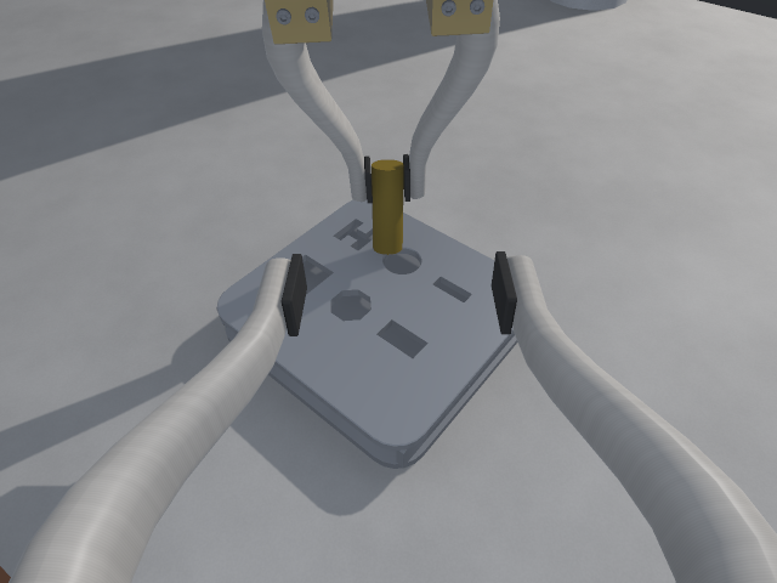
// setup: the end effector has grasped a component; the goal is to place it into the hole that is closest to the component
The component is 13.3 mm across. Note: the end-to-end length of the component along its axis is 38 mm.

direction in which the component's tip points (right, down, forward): [0.00, 0.84, 0.54]
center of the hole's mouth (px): [402, 260]
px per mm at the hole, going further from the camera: 1.6
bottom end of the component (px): [387, 247]
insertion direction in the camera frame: [0.01, 0.67, 0.75]
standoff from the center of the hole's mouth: 3.6 mm
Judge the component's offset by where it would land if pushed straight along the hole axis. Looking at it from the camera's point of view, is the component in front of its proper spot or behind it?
behind
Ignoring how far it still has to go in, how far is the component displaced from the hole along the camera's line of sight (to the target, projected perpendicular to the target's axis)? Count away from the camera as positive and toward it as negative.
+4.4 mm
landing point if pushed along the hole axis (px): [387, 253]
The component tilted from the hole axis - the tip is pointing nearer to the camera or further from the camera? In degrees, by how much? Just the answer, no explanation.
nearer, 16°
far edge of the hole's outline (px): [402, 247]
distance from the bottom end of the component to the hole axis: 7.8 mm
